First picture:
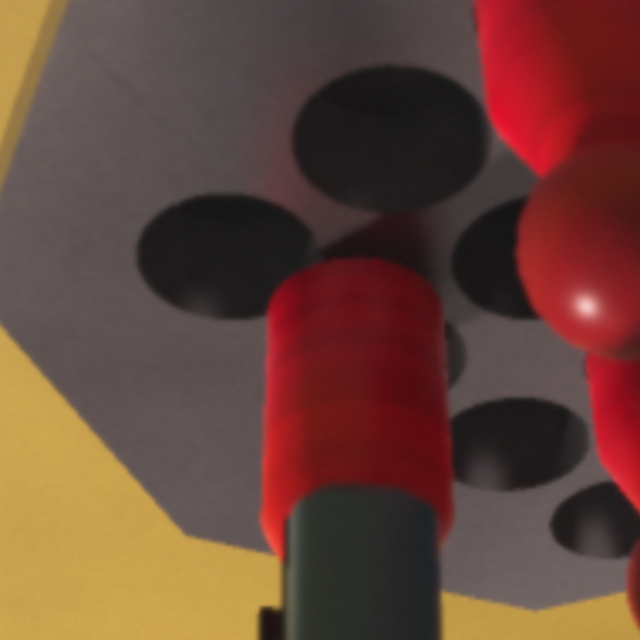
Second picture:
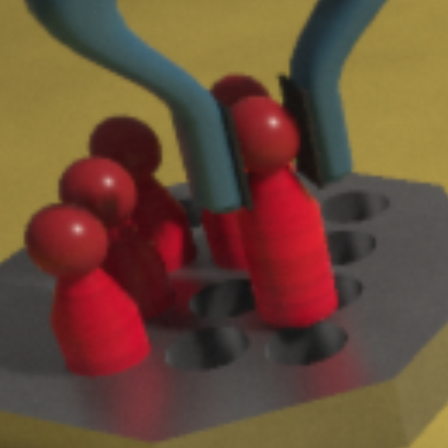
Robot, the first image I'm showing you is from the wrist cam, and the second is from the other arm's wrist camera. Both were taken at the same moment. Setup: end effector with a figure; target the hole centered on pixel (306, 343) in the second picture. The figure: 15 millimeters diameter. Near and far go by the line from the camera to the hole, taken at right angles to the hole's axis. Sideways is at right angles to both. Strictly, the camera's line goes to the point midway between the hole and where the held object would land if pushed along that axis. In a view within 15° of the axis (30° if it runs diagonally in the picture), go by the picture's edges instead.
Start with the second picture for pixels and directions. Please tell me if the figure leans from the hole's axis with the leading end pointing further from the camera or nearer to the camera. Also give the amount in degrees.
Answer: 1 deg nearer
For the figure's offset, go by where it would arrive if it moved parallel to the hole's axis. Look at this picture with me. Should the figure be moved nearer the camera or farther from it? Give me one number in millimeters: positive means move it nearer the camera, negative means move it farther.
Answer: +12.2 mm
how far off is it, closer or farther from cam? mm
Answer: farther, 12.2 mm
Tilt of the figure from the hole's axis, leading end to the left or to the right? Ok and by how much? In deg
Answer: 2 deg left
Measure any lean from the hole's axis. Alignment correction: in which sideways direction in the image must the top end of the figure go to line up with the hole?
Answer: Left
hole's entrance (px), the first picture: (228, 259)
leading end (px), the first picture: (356, 311)
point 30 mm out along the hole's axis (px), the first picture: (212, 568)
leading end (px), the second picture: (298, 308)
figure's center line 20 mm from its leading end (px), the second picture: (278, 215)
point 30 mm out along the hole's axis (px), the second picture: (268, 199)
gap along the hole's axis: 0.7 mm
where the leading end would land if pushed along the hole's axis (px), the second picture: (299, 312)
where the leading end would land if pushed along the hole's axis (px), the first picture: (355, 305)
